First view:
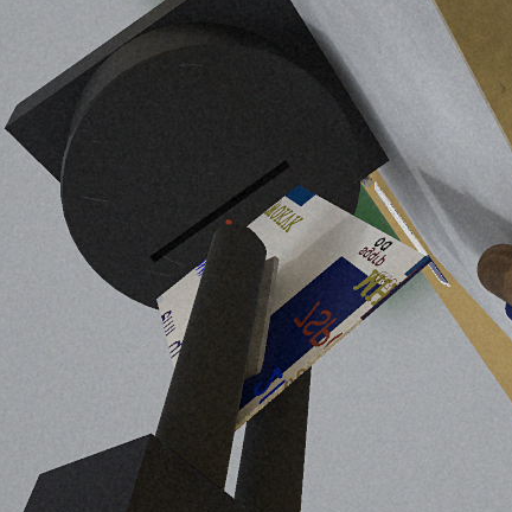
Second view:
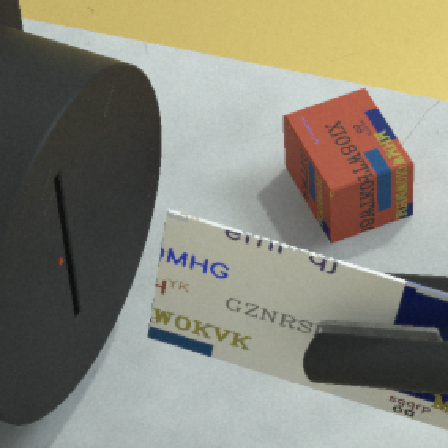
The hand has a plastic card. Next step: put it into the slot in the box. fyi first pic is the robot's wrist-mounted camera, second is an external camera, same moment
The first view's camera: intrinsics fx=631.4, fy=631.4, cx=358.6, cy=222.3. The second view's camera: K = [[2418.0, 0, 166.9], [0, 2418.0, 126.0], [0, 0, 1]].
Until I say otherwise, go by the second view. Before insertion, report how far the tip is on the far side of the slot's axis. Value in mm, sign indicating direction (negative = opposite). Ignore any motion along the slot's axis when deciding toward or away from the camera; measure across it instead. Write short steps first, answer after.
The second view: tip at (157, 275), slot at (68, 248)
The first view: tip at (229, 241), slot at (220, 212)
Let g be the gap along the axis, d the offset away from the second view's camera, and s the offset downward in the second view
s ≈ -0.8 mm
In the second view it looks 23.4 mm out along the axis: 0.93 g + 0.37 d = 23.4
In the first view it looks 9.3 mm out along the axis: 0.44 g - 0.75 d + 0.5 s = 9.3
Solving: g = 24.6 mm, d = 1.5 mm
Answer: 1.5

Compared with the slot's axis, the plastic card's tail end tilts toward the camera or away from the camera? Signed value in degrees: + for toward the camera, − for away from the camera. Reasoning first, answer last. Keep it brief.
If it were straight, the plastic card would be seen about 71° from end-on
It's seen about 84° from end-on
Its tail end leans 84 - 71 = 13° away from the camera, so its tip points toward the camera
Answer: -13

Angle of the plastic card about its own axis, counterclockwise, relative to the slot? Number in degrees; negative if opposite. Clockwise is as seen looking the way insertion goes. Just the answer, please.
0
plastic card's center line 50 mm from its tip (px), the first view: (270, 293)
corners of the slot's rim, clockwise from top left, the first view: (149, 257), (285, 161), (290, 167), (155, 263)
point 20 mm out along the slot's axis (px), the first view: (228, 239)
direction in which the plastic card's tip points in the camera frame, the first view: [-0.37, -0.21, 0.90]
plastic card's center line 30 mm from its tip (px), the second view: (270, 309)
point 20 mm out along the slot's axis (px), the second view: (138, 271)
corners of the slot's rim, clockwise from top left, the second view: (59, 171), (80, 312), (76, 320), (54, 179)
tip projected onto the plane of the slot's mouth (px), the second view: (71, 246)
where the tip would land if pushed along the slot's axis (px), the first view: (219, 208)
